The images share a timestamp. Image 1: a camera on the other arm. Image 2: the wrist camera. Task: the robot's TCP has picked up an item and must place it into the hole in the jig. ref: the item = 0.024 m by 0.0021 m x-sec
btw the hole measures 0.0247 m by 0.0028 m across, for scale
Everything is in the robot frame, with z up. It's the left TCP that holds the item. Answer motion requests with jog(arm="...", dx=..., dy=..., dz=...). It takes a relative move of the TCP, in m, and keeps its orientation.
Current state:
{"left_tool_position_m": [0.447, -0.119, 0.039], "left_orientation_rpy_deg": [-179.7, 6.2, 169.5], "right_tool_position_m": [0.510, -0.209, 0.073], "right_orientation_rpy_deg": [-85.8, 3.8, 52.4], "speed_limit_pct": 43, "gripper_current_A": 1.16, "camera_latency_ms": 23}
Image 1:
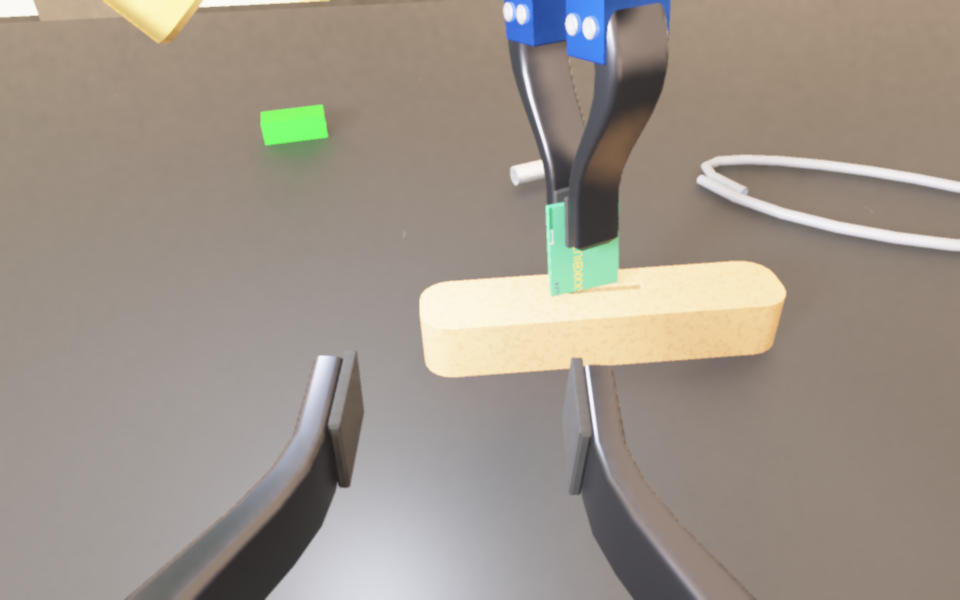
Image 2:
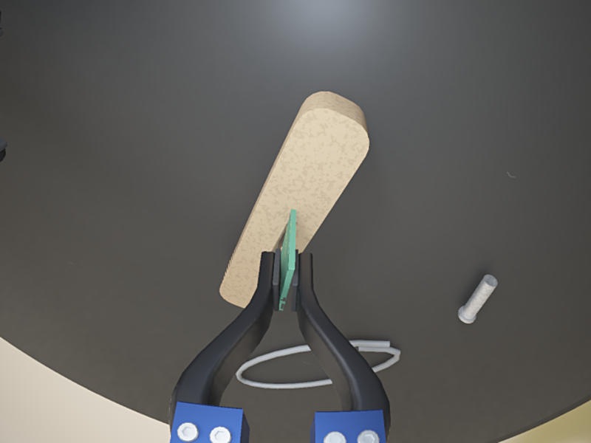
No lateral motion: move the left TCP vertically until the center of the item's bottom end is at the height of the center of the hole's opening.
jog(arm="left", dx=0.000, dy=0.000, dz=0.000)
